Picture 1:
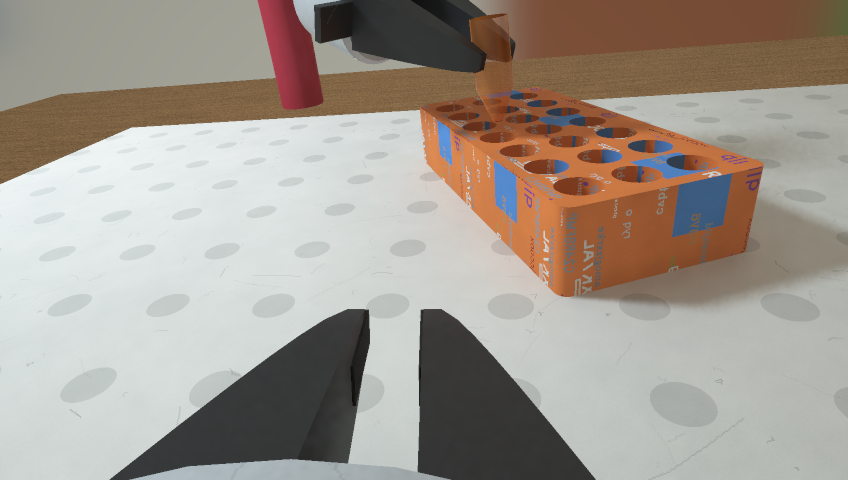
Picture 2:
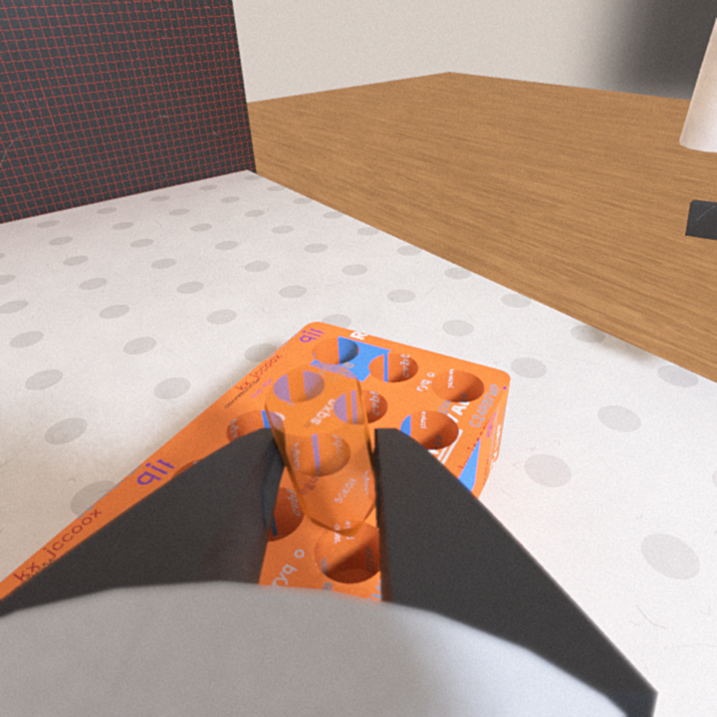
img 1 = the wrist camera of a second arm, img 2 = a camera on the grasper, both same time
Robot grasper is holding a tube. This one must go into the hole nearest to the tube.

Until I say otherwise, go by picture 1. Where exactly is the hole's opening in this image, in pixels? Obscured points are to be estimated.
[498, 137]

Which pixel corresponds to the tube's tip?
[498, 121]

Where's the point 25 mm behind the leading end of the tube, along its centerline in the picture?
[493, 77]

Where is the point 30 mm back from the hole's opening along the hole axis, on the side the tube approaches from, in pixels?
[496, 86]

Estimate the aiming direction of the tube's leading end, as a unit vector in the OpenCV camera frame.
[0.14, 0.95, 0.29]

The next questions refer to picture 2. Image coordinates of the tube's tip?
[349, 528]

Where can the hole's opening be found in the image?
[351, 550]

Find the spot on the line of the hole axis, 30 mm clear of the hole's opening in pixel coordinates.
[346, 482]

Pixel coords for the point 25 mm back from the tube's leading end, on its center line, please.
[336, 481]

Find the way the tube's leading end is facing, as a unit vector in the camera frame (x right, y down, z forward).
[0.13, 0.72, 0.68]

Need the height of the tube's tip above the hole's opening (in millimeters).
9.8 mm

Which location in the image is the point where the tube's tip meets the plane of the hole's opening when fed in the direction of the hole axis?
[351, 549]

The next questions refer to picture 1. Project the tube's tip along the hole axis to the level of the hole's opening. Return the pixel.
[498, 137]

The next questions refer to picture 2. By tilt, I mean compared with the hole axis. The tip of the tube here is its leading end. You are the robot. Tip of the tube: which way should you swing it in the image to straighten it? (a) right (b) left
b

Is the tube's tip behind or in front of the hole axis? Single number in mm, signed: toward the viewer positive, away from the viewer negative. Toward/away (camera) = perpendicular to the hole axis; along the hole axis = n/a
-0.3

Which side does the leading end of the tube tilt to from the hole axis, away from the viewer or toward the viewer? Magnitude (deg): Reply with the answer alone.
away, 8.4 degrees

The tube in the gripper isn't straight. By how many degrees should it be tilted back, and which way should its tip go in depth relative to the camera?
8.4°, tip toward the camera

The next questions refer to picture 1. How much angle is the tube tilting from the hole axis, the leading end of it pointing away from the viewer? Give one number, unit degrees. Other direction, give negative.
-9.7

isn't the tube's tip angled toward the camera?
yes
